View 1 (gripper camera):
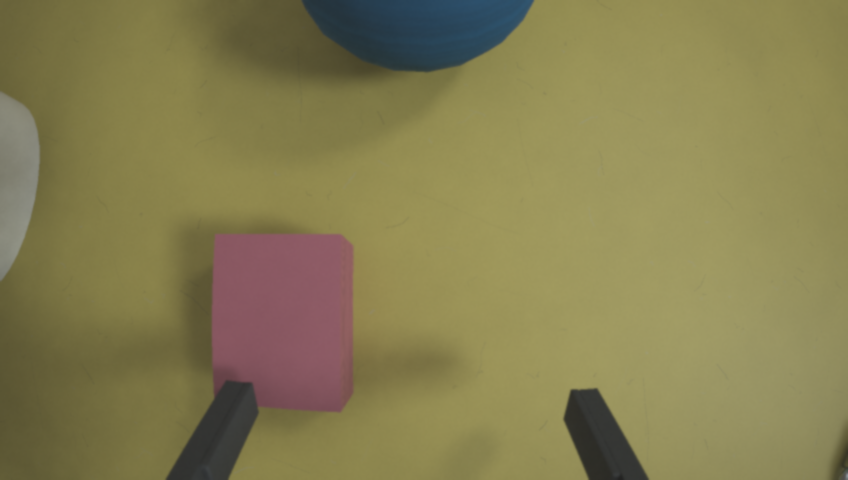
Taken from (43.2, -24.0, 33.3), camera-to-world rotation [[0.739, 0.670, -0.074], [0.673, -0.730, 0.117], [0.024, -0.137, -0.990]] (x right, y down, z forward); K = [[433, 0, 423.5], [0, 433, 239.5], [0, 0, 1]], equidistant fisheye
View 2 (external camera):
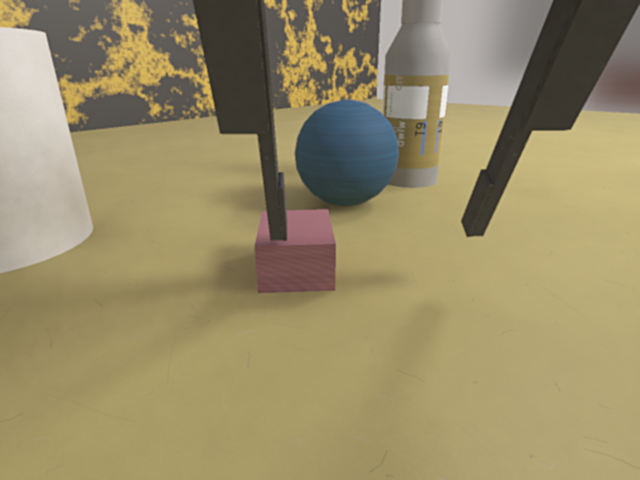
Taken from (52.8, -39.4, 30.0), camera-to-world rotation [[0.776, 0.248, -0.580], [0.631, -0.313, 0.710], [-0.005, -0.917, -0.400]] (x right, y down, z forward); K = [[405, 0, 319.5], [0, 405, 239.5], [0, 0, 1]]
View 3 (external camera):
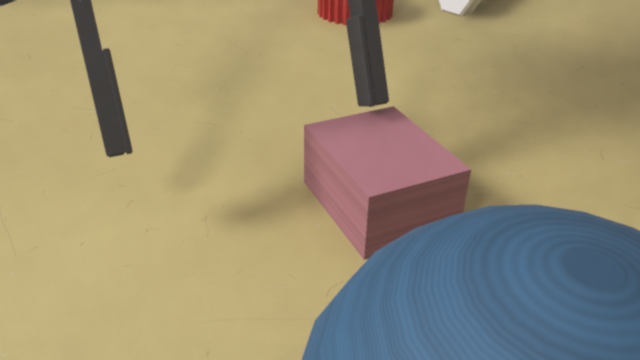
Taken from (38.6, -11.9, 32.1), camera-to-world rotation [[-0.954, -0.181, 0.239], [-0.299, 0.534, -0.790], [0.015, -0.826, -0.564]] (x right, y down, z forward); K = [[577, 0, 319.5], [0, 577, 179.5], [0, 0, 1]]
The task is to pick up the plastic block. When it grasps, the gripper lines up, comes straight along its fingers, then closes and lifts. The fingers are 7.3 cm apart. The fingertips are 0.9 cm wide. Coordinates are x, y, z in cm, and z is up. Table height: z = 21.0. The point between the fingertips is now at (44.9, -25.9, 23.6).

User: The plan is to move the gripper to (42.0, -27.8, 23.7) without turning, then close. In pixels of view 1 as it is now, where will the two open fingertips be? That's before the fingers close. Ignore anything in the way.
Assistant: (137, 361) and (422, 387)

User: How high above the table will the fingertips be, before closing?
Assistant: 2.7 cm

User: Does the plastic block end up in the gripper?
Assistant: No
